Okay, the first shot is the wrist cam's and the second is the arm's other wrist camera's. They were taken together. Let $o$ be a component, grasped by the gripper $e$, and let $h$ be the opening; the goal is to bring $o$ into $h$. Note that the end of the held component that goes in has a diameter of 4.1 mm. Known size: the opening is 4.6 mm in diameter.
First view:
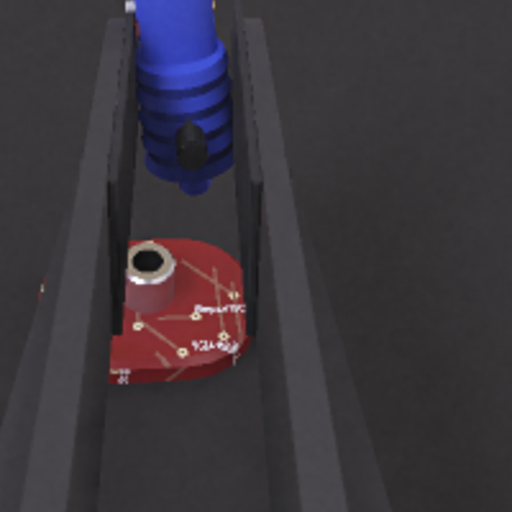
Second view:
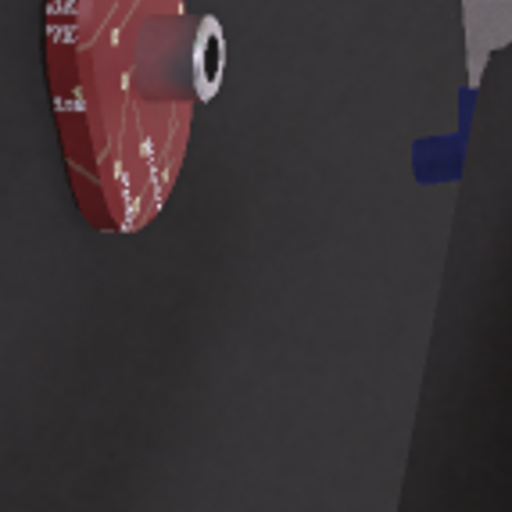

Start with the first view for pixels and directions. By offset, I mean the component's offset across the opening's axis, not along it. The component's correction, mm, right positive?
-6.3 mm
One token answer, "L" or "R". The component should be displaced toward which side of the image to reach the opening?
L
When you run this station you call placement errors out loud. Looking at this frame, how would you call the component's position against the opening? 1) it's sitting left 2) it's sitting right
2
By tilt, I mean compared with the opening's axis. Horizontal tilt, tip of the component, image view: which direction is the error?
Right
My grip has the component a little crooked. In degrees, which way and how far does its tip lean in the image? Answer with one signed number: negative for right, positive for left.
-7°
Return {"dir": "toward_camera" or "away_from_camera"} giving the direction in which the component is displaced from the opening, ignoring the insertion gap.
{"dir": "toward_camera"}
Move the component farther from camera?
Yes
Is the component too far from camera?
No
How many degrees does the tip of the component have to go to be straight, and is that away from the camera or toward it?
5°, away from the camera
